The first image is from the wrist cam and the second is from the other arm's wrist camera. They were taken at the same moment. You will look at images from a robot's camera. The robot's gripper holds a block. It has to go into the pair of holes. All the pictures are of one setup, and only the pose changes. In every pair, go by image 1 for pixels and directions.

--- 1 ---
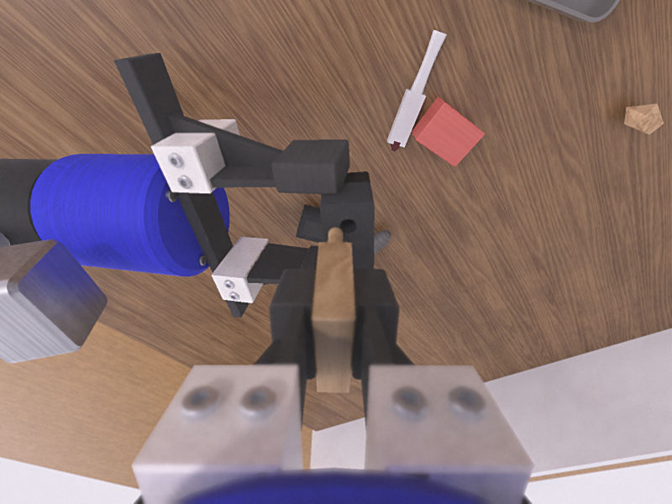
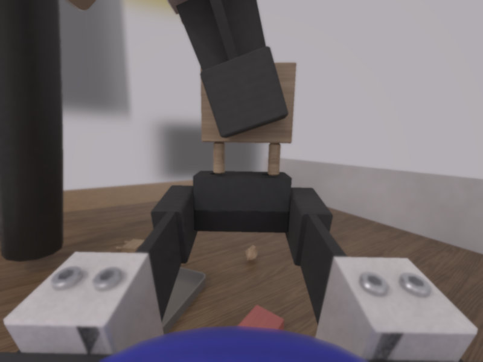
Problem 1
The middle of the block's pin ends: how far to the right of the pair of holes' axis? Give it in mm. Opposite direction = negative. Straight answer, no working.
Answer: -5
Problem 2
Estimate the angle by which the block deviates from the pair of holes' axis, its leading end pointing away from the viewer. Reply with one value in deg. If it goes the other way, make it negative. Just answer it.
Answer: 0.0
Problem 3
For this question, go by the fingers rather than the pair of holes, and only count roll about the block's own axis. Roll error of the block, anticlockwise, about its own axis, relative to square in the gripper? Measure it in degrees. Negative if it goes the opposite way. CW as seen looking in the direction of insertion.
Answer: 0.0
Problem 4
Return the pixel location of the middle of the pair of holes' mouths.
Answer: (349, 252)
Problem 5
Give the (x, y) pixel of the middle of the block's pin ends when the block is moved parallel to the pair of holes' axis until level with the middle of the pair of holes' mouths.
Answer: (335, 256)
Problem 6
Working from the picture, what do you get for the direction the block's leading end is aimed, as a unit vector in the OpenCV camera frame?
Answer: [0.01, -0.64, 0.77]

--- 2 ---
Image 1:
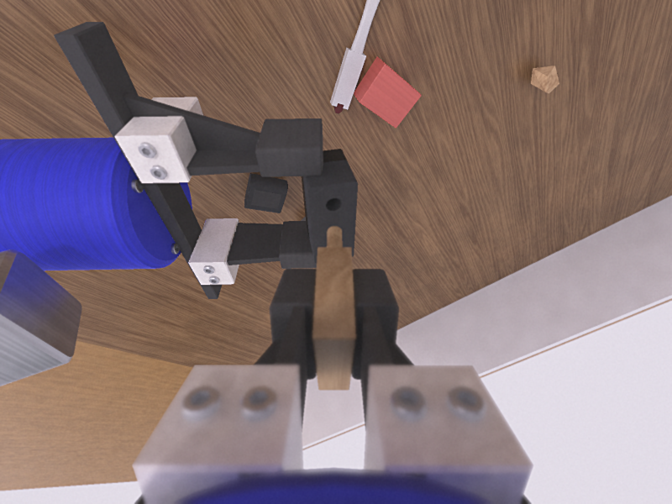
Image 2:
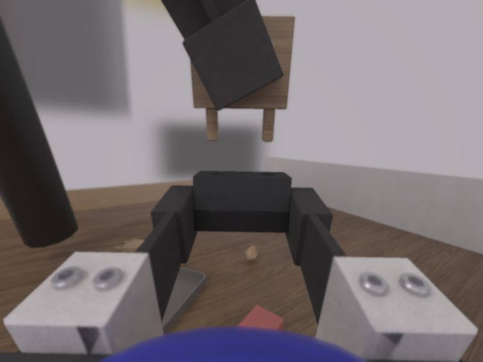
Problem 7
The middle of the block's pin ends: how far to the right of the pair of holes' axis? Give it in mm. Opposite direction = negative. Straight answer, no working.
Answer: -3
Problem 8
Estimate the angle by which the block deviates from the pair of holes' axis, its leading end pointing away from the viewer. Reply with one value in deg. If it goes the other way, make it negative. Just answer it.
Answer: 2.8
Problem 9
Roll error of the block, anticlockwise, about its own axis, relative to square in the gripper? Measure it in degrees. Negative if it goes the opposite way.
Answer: 0.0
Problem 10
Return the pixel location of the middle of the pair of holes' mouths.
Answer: (334, 227)
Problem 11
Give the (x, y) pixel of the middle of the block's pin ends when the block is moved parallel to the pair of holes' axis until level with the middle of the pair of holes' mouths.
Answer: (326, 226)
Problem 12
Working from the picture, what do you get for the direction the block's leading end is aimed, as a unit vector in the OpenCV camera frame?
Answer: [0.00, -0.74, 0.67]
